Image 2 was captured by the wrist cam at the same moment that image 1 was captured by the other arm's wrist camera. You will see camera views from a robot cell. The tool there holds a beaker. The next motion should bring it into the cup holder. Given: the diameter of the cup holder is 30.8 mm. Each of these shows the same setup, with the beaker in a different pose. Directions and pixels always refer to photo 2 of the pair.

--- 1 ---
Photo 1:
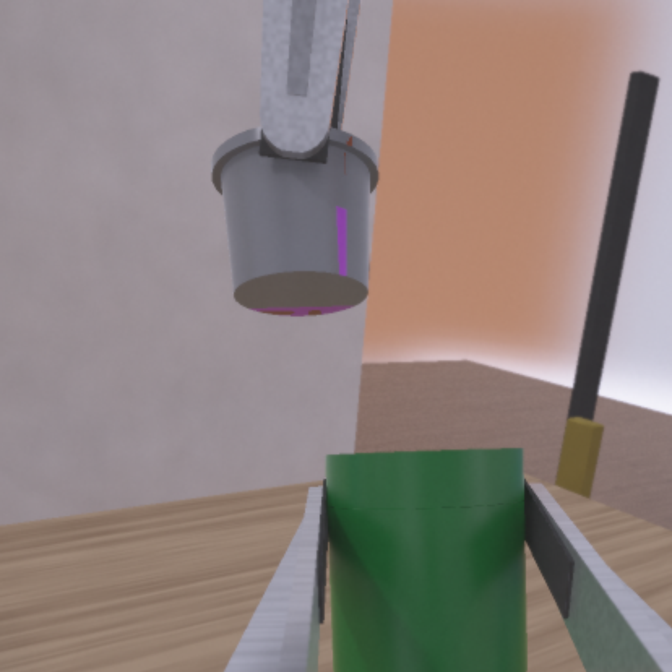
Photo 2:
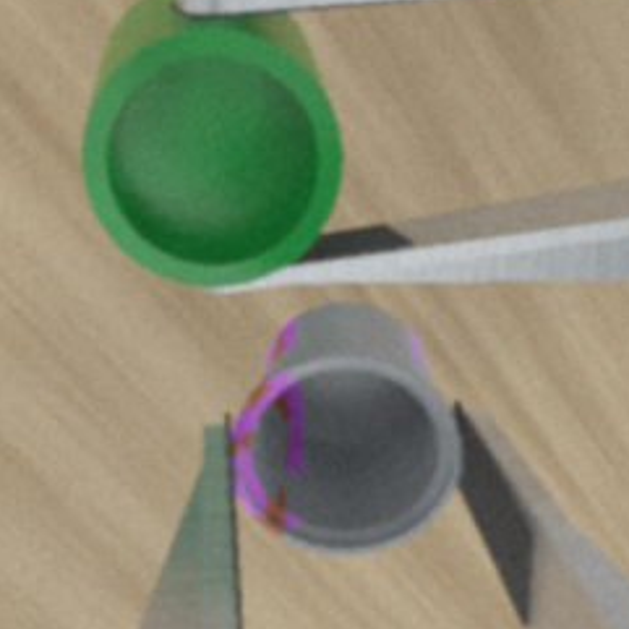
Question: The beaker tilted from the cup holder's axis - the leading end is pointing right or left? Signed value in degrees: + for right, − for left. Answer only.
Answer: +7

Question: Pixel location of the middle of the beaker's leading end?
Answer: (345, 377)

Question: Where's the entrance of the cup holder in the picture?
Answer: (213, 165)

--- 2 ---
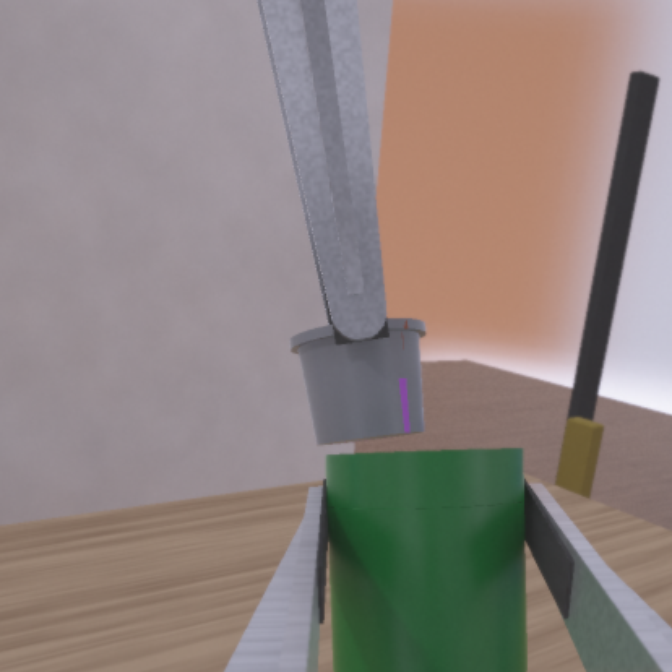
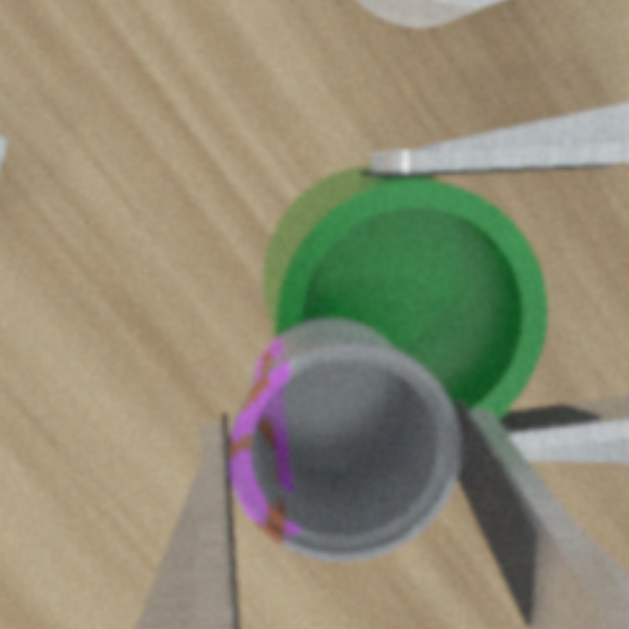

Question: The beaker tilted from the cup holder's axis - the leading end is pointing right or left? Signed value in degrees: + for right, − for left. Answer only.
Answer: 0

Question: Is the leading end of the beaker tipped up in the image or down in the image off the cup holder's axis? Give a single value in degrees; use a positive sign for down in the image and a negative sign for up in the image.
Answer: -5

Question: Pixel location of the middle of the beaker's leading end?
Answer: (328, 399)

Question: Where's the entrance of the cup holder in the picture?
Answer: (413, 321)

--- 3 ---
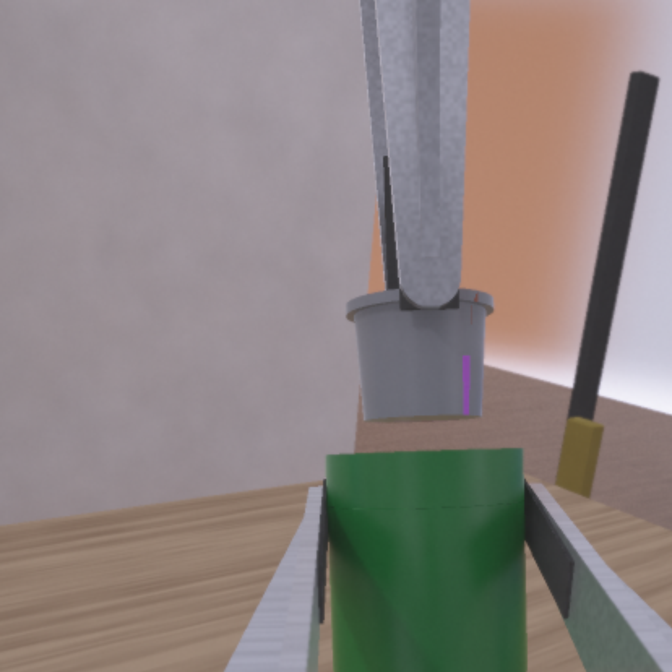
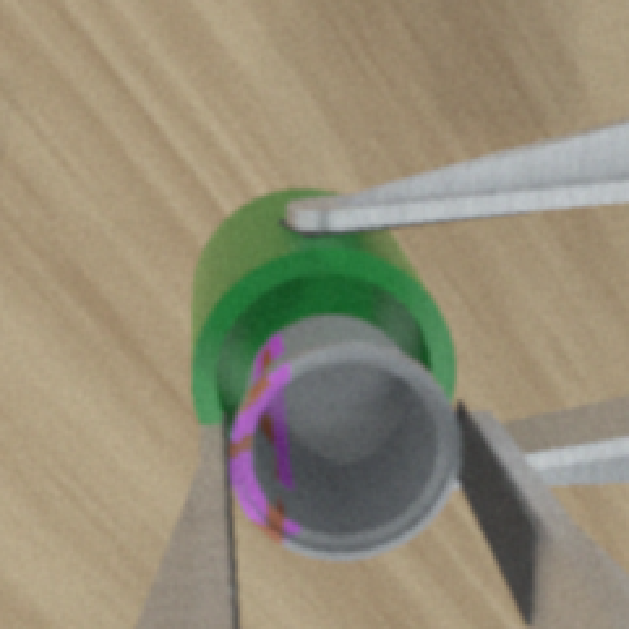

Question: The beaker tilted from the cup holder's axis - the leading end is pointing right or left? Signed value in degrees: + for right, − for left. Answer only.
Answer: 0

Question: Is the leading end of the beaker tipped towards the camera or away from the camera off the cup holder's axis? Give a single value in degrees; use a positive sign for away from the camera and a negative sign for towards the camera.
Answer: 0

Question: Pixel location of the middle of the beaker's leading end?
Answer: (328, 395)

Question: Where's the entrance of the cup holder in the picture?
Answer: (324, 379)

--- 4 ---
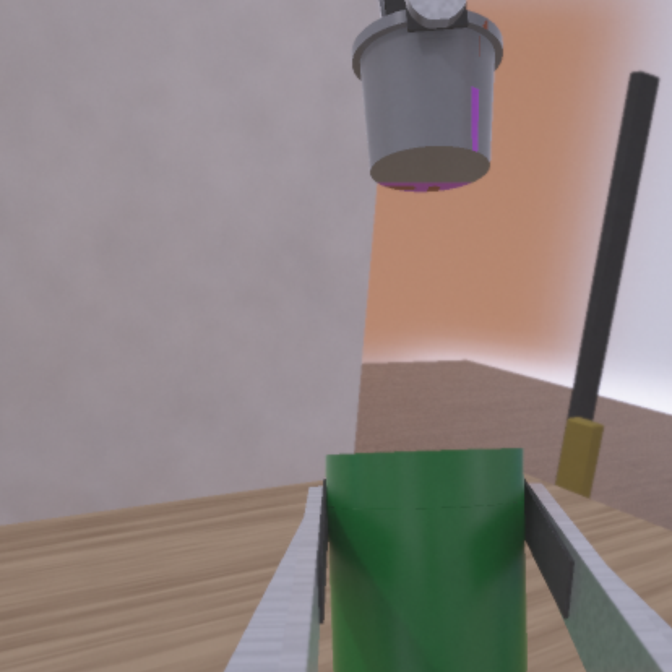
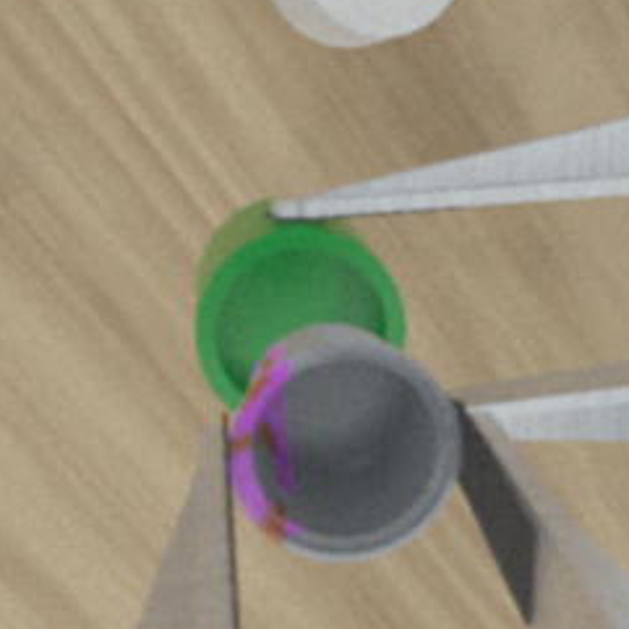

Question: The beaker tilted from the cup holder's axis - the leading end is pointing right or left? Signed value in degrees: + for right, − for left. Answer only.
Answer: 0

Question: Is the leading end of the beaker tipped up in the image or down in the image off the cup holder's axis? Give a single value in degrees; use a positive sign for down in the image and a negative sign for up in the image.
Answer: 0

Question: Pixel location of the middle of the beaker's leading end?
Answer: (329, 404)

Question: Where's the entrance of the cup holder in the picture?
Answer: (301, 334)
